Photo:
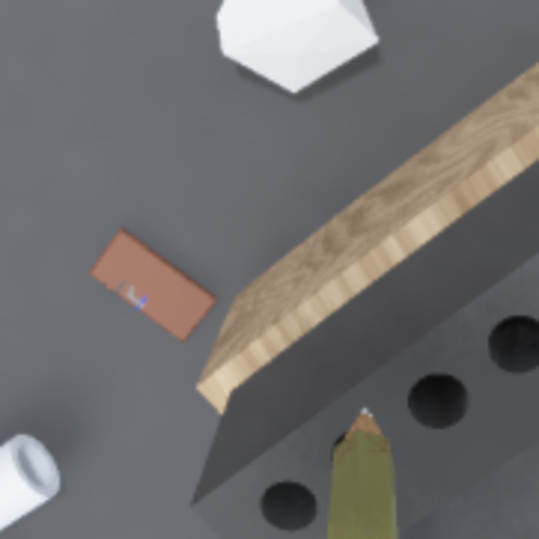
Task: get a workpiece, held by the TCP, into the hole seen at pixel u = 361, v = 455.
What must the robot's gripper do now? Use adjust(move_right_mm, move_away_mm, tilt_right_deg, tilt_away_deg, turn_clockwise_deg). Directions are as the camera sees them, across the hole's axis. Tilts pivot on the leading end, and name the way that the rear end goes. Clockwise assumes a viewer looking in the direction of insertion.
adjust(0.1, 9.9, -1, 6, 0)
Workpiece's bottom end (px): [365, 410]
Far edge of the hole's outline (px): [359, 481]
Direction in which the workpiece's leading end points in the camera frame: [0.01, -0.39, 0.92]
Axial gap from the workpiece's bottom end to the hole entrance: 2.0 mm
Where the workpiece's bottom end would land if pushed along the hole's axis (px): [365, 405]
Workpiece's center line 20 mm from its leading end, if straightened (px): [360, 467]
